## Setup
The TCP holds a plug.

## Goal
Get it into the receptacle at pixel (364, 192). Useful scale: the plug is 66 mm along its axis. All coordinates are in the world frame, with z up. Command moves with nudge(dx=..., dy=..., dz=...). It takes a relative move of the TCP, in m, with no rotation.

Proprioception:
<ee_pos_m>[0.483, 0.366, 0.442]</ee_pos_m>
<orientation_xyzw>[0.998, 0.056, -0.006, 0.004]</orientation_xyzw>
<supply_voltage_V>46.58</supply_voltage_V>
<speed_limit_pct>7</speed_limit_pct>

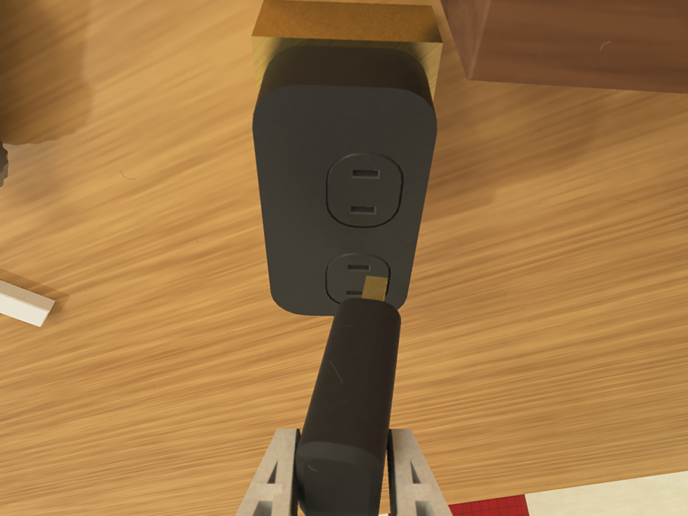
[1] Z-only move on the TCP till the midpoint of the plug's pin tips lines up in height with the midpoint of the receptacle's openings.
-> nudge(dx=0.000, dy=0.000, dz=-0.010)
